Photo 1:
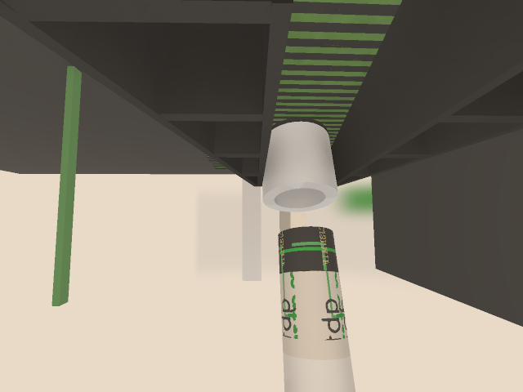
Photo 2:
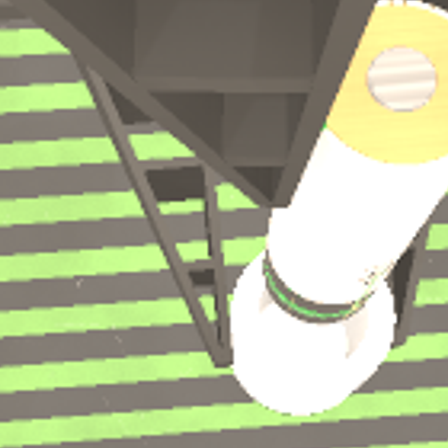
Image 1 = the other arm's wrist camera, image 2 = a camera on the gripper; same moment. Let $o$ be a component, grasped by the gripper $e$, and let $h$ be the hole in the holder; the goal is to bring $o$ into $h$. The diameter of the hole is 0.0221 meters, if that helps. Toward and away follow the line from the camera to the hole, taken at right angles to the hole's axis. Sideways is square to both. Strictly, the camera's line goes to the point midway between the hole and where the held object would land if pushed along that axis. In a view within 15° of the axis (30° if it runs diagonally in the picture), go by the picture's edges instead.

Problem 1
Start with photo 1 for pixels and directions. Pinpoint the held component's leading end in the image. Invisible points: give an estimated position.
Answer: [304, 233]
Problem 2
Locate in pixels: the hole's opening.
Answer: [299, 199]
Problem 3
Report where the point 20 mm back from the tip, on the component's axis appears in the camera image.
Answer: [309, 288]
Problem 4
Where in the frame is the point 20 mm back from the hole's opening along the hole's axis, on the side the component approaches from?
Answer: [303, 244]
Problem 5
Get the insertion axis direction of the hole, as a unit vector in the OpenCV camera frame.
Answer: [0.00, -0.92, 0.40]
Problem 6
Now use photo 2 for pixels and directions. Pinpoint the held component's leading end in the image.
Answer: [319, 268]
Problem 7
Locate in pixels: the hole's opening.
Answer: [313, 314]
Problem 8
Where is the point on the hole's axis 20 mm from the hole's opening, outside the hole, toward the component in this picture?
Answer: [326, 287]
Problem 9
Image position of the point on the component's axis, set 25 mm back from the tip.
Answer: [339, 223]
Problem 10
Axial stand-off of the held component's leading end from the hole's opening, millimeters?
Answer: 16.5 mm
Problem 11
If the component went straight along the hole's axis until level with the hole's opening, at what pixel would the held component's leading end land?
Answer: [309, 292]
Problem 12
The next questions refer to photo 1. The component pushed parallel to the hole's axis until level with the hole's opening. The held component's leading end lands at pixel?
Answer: [301, 195]
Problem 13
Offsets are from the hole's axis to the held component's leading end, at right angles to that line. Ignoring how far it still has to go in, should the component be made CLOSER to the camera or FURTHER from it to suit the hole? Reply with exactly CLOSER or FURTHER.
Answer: FURTHER
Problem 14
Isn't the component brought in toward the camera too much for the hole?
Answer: Yes
